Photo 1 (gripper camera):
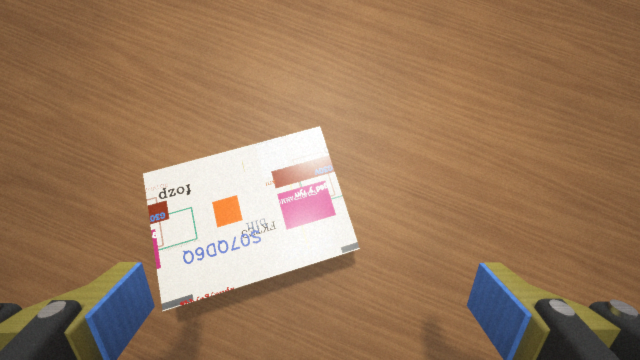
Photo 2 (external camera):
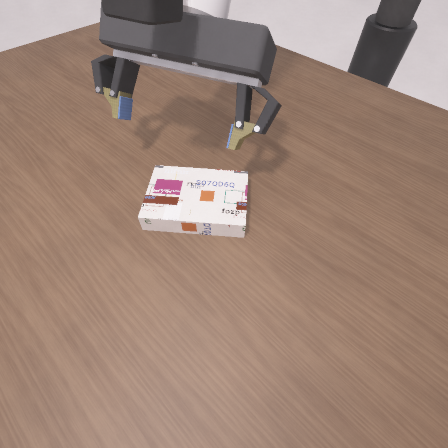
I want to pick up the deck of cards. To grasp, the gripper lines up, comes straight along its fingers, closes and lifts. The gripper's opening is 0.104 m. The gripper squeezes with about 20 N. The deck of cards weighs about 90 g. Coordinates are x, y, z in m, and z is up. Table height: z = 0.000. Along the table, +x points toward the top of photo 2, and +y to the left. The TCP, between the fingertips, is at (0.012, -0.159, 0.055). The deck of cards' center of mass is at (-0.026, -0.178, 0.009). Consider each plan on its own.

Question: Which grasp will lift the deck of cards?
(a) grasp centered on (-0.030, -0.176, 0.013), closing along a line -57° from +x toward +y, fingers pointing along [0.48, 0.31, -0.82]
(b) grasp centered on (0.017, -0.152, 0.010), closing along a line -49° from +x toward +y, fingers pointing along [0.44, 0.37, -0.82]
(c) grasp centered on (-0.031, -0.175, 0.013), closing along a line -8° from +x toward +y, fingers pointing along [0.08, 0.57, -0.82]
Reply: (c)

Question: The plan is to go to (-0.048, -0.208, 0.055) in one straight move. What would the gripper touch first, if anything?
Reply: Nothing

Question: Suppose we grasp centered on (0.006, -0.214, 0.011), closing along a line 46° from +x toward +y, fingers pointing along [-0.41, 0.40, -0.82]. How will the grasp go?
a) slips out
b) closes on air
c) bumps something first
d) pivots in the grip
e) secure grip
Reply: a

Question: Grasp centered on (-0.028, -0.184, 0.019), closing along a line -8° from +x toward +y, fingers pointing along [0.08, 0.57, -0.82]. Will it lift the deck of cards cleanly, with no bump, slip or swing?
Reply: Yes

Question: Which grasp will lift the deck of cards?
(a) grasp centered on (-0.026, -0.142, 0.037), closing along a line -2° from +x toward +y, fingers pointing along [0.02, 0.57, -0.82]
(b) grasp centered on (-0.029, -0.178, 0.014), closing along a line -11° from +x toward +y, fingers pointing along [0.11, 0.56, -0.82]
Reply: (b)

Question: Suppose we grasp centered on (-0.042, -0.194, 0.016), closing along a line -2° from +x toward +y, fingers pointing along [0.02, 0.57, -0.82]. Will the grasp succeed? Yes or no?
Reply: Yes

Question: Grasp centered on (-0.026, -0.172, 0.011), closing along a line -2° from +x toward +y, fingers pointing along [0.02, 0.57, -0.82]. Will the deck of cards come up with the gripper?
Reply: Yes

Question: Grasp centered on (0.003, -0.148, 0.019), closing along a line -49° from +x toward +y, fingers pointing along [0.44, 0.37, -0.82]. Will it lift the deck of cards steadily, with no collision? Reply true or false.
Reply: false

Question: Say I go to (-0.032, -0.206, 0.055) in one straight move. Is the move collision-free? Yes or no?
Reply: Yes

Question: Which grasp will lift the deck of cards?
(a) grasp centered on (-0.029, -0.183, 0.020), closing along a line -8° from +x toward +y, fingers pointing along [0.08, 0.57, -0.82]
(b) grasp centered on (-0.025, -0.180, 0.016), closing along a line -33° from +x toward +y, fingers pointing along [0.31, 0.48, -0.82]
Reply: (a)

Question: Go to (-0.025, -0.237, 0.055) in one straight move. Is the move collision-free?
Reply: Yes
